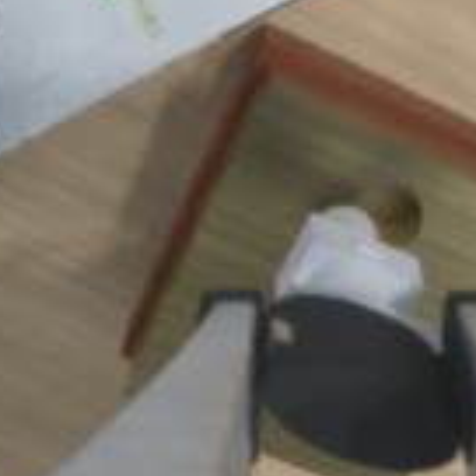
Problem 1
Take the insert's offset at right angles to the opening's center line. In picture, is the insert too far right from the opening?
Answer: No
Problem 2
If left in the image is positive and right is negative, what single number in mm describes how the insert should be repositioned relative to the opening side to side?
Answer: -7.6 mm
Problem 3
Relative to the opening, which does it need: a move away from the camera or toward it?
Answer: away
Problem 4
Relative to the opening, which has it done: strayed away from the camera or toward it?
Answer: toward
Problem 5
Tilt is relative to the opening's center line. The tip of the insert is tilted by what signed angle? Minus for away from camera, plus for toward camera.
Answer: +3°
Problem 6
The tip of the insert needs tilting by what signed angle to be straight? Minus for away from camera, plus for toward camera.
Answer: -3°
